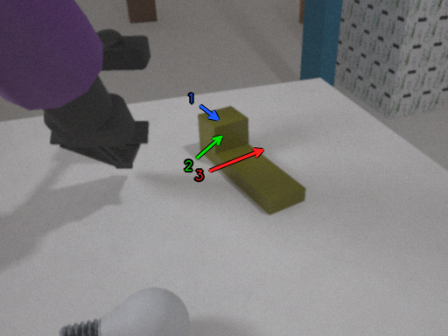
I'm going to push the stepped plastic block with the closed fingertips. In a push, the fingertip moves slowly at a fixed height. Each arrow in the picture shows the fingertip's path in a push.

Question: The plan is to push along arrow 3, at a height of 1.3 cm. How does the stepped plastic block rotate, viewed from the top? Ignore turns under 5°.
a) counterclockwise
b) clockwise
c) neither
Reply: a
